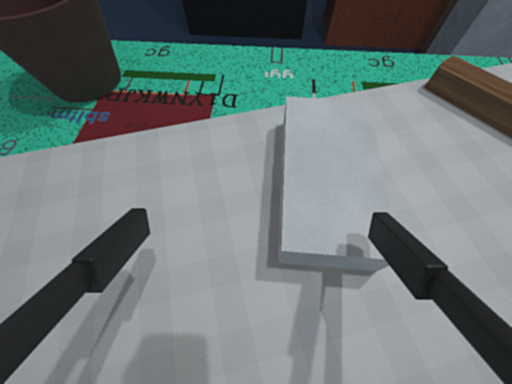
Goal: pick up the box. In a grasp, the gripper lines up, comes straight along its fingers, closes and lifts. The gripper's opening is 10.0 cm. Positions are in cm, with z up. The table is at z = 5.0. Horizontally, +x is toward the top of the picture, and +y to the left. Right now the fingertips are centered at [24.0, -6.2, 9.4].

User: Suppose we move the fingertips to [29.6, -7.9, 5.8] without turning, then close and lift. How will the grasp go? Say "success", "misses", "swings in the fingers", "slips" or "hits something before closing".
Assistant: hits something before closing

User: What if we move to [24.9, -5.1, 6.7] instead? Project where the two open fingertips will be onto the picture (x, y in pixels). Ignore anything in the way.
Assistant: [150, 223] and [325, 226]

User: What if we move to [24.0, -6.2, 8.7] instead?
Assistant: [154, 226] and [363, 230]

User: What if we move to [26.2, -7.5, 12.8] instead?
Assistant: [160, 131] and [429, 134]

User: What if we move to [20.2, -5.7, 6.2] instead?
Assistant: [147, 316] and [349, 321]

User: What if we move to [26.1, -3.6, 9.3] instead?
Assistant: [106, 181] and [306, 184]

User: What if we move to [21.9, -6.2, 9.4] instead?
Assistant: [138, 268] and [381, 273]

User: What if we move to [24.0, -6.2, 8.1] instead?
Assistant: [159, 230] and [358, 234]
